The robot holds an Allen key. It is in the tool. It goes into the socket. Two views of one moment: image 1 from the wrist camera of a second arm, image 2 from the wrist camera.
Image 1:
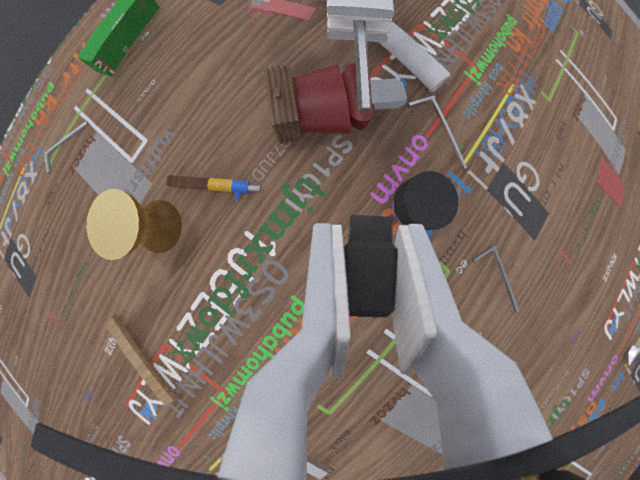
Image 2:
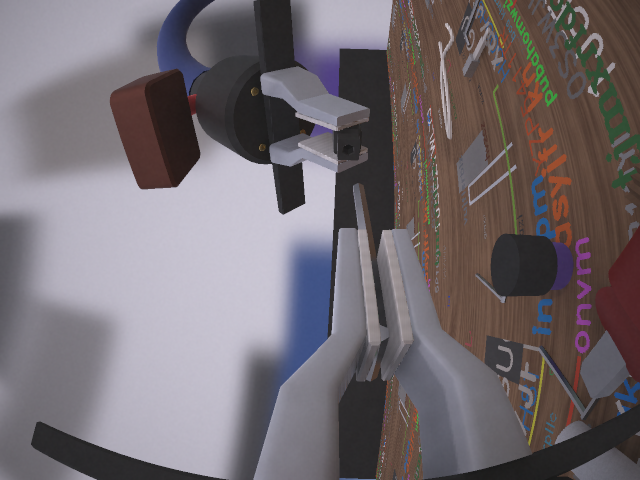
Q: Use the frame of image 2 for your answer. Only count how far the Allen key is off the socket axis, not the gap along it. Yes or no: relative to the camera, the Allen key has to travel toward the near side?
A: No
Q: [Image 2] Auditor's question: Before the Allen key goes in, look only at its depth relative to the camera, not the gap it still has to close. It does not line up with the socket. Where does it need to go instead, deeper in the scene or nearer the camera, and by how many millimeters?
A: Deeper in the scene, 1.3 mm
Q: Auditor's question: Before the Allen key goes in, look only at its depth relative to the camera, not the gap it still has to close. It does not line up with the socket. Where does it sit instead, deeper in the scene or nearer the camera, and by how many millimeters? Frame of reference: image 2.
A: Nearer the camera, 1.3 mm
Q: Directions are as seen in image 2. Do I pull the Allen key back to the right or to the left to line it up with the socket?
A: left
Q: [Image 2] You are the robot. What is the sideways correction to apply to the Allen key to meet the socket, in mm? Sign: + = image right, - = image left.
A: -1.3 mm
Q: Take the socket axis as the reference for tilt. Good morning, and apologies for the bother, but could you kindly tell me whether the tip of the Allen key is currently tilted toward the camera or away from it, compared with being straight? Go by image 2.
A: Away
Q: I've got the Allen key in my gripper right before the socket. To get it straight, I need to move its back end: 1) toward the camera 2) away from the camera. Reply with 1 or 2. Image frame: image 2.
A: 2
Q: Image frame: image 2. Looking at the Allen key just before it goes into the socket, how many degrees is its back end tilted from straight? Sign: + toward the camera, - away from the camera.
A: +2.5°
